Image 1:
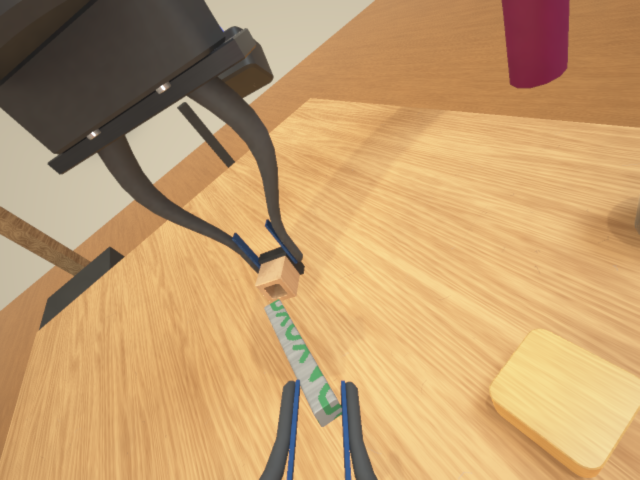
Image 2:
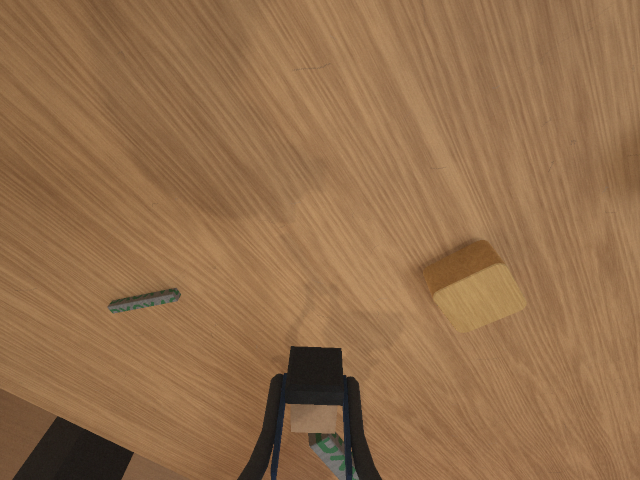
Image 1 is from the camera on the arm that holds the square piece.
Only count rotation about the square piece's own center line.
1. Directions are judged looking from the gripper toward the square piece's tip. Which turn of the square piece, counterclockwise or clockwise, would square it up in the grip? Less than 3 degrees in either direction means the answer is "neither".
clockwise

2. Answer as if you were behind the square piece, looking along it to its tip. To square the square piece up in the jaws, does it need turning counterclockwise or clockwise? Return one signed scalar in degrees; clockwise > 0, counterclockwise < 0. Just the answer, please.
22

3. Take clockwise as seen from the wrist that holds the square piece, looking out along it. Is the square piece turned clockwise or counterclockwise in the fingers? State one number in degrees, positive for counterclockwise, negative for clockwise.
22
